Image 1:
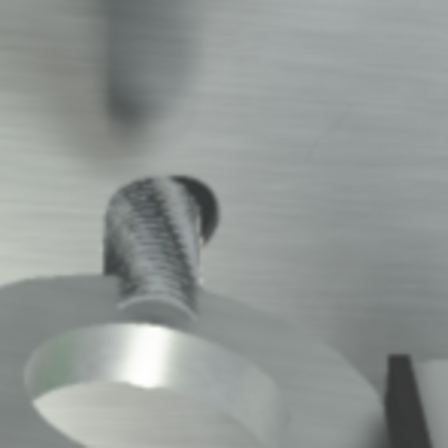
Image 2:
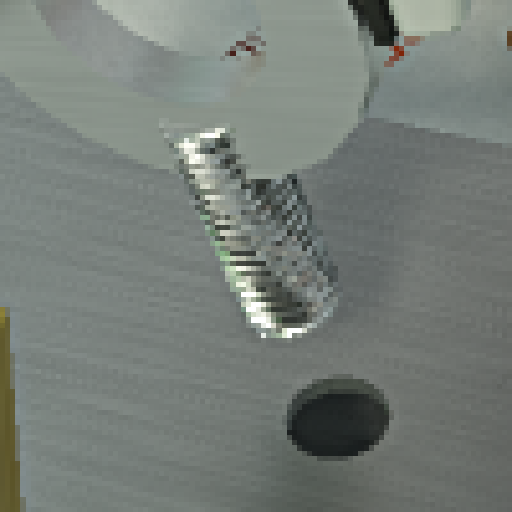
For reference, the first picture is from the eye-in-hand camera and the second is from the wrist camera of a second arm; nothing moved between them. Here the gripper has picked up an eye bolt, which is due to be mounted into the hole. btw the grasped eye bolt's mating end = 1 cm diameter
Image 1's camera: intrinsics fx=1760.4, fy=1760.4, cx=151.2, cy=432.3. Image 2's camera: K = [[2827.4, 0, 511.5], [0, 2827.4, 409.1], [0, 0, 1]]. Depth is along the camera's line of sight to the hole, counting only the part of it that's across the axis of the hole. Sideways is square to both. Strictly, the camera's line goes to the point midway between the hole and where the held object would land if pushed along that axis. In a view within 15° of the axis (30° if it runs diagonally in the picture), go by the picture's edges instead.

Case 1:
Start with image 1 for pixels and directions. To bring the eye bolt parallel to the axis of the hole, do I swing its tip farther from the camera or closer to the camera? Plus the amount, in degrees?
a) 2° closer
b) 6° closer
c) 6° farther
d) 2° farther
b

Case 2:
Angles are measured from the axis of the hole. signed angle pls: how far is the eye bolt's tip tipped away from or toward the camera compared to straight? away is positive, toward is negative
+6°

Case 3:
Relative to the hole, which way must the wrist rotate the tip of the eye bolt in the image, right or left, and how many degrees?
Left, 10 degrees

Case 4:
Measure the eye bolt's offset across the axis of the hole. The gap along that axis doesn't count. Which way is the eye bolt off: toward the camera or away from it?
Toward the camera, 6.9 mm.

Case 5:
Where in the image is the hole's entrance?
(174, 218)

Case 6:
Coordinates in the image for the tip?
(151, 217)

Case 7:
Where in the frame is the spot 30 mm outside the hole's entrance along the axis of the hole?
(238, 359)

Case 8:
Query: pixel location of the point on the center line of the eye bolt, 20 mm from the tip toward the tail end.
(151, 310)

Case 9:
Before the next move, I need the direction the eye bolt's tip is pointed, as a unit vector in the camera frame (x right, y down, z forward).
[0.00, -0.54, 0.84]

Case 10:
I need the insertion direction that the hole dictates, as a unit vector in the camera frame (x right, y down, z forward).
[-0.20, -0.55, 0.81]

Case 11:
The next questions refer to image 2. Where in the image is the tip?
(293, 302)

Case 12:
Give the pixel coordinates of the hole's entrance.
(337, 417)

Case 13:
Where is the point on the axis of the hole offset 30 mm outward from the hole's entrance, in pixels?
(305, 205)

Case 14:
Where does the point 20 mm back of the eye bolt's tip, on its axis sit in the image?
(229, 151)

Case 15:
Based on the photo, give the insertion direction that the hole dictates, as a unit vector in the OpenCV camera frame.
[0.05, 0.63, 0.77]

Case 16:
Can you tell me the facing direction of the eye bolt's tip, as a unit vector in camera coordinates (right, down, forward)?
[0.24, 0.66, 0.71]

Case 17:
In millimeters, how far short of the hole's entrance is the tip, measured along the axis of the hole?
9.9 mm

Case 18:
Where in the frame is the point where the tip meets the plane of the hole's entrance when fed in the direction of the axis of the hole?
(304, 368)

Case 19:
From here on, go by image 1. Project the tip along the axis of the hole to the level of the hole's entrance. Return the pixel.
(133, 175)
